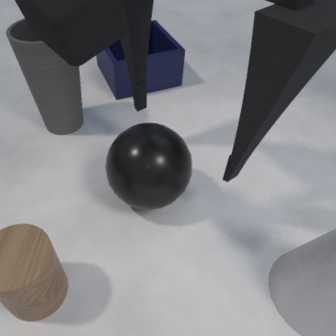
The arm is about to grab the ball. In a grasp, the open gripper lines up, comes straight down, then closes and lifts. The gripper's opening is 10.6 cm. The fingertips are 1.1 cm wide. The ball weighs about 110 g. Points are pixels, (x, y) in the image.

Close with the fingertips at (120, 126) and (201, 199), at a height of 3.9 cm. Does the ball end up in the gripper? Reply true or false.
true
